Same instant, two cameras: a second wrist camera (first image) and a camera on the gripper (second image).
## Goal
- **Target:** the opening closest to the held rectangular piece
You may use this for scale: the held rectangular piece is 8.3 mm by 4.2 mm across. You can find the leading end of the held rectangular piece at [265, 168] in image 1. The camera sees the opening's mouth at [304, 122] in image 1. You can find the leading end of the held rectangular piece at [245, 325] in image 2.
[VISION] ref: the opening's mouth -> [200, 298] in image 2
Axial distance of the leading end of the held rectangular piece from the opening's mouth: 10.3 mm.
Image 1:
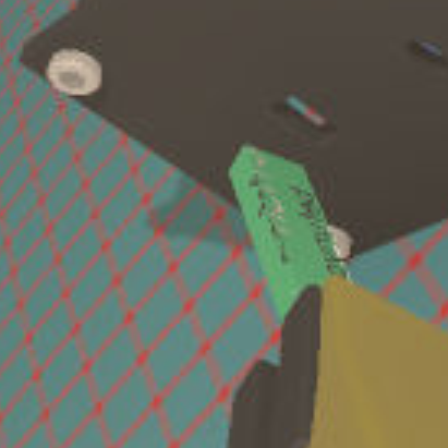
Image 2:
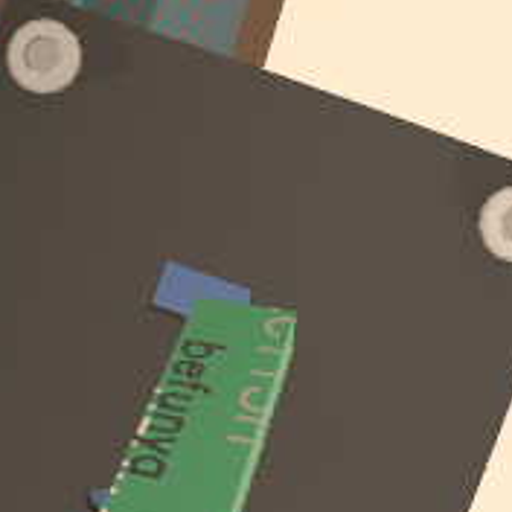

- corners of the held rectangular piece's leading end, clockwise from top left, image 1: [245, 144], [302, 166], [285, 192], [228, 171]
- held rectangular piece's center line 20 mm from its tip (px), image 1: [303, 265]
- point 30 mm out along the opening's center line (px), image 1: [266, 324]
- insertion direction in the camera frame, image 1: [0.13, -0.84, 0.52]
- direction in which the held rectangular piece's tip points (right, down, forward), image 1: [-0.26, -0.60, 0.76]
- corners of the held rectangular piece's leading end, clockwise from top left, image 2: [197, 296], [295, 312], [291, 353], [195, 337]
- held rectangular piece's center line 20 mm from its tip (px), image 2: [188, 473]
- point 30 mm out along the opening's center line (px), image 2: [176, 323]
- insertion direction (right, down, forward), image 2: [0.13, -0.07, 0.99]
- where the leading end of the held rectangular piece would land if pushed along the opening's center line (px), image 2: [247, 316]
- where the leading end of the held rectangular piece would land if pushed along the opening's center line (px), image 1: [279, 103]

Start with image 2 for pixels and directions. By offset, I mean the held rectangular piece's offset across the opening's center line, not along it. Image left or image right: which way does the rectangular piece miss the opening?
Image right

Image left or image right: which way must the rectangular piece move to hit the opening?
Image left

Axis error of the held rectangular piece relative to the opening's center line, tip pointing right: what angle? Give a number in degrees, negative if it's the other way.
10

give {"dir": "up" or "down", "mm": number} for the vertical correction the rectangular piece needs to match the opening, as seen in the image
{"dir": "up", "mm": 1.6}

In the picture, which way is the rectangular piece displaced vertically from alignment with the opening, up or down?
Down

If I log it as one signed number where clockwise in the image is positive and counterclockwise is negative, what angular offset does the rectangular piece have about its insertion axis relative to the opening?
-13°

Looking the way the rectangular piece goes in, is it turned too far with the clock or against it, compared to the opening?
Against it

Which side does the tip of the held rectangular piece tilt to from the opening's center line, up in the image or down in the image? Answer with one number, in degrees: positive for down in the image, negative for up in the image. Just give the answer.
-28

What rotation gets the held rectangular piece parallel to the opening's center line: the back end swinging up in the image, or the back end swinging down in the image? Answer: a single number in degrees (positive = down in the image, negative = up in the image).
-28

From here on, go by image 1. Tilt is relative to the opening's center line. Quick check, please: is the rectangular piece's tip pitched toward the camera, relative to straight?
No

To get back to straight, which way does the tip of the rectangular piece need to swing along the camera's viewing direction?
Toward the camera

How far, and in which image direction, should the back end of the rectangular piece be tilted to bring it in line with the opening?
18° to the left
